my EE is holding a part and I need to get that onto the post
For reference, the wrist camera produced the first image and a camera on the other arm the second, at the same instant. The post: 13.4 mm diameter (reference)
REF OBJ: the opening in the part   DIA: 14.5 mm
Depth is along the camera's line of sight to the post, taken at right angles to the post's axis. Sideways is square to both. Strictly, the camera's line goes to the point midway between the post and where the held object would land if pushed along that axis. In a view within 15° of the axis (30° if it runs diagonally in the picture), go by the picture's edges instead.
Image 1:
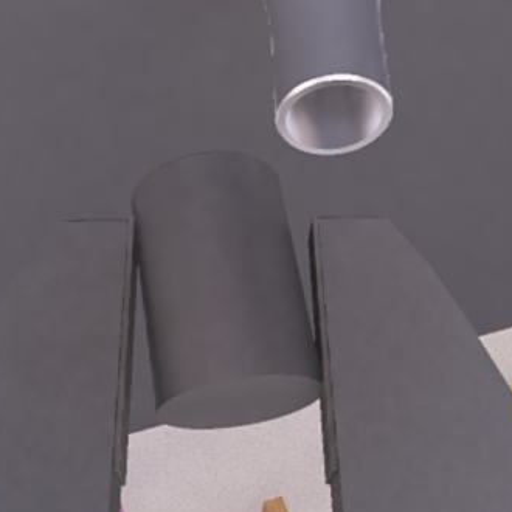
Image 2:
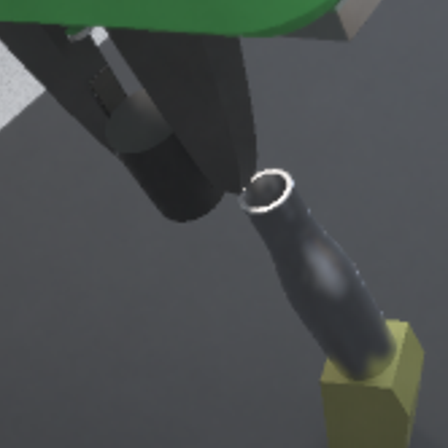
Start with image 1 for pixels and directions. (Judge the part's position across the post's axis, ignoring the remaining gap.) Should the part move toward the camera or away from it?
toward
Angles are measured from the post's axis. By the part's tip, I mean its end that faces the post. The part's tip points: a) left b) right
a
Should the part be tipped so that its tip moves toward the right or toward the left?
Its tip should move toward the right.
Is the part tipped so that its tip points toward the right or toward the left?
Its tip points toward the left.
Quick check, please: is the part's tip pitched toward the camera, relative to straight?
Yes
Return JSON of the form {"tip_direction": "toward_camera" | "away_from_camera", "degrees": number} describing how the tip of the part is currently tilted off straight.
{"tip_direction": "toward_camera", "degrees": 5}
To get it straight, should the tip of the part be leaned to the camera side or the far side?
Lean it 5° to the far side.
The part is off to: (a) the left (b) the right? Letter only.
a
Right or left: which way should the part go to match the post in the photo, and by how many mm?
Right, 15.4 mm
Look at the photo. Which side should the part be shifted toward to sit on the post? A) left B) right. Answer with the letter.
B
